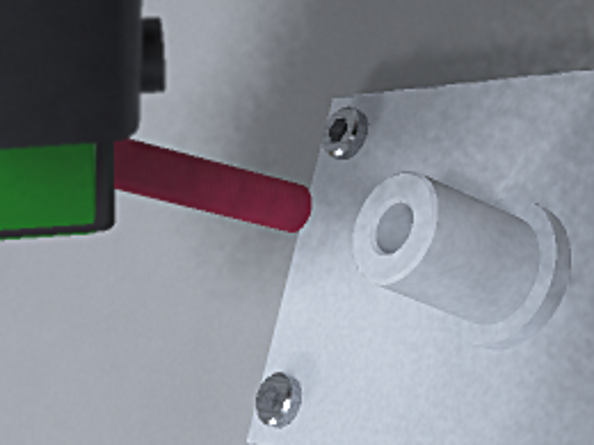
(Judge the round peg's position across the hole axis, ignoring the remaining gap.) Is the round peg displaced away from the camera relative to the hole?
Yes
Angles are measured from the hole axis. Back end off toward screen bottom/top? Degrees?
Toward screen bottom, 6°
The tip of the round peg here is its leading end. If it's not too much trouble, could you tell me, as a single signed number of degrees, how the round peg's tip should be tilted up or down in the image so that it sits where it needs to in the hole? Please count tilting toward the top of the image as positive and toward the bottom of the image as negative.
-6°
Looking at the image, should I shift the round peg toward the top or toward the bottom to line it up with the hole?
Shift it toward the top of the image.
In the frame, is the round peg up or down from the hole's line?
It's down from the line in the frame.
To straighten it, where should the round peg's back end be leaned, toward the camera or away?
It should be leaned away from the camera.
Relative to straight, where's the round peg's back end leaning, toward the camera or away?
It's leaning toward the camera.
